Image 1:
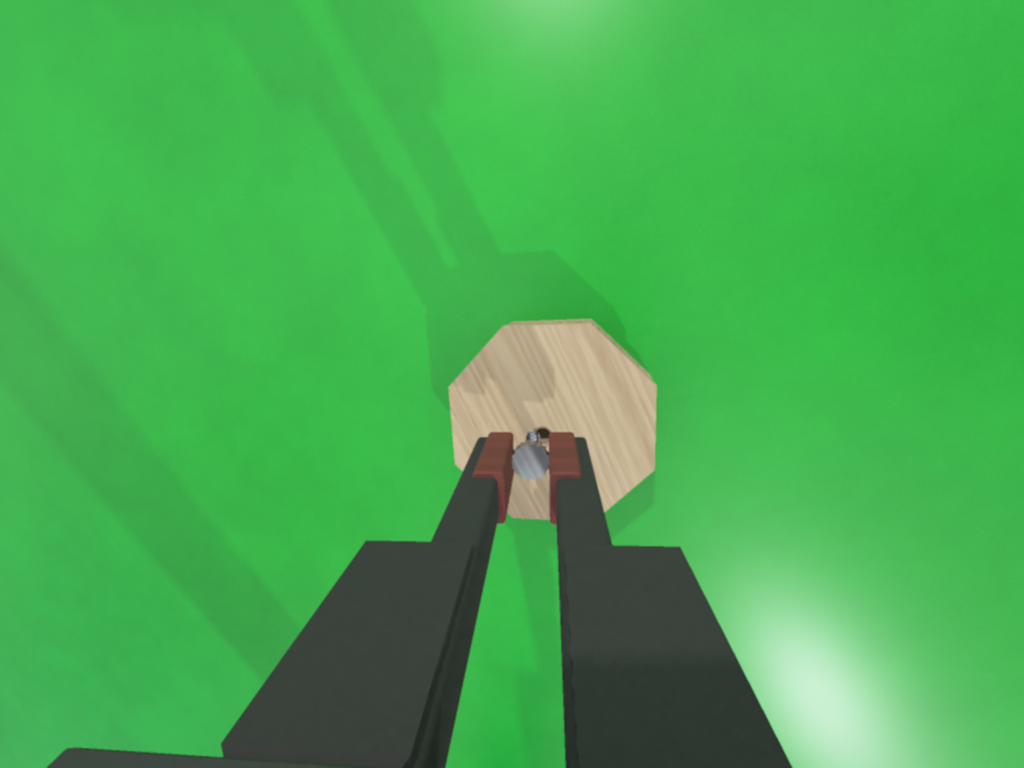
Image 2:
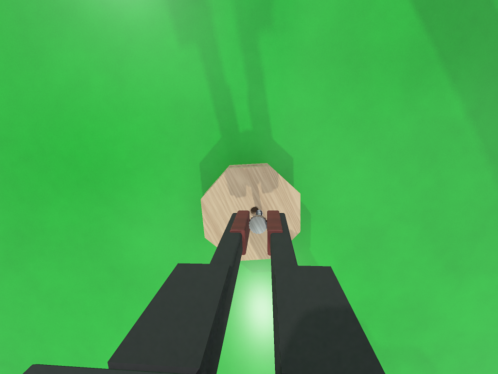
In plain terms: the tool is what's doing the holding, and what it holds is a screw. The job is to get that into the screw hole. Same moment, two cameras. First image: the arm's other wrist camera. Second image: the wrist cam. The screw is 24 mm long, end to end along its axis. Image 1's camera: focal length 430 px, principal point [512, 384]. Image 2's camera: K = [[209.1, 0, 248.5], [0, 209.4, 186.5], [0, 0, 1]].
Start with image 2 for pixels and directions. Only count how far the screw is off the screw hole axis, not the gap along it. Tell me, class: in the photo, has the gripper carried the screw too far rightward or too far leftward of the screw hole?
It has carried it too far rightward.
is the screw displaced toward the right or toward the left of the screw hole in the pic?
toward the right
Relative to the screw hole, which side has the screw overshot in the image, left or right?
Right
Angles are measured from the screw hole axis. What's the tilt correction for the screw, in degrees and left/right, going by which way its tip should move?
6° left
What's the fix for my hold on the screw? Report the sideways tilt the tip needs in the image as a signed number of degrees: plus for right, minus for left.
-6°
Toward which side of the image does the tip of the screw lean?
Right
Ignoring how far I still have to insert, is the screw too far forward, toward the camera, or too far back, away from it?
It's too far back.
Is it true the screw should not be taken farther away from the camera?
Yes
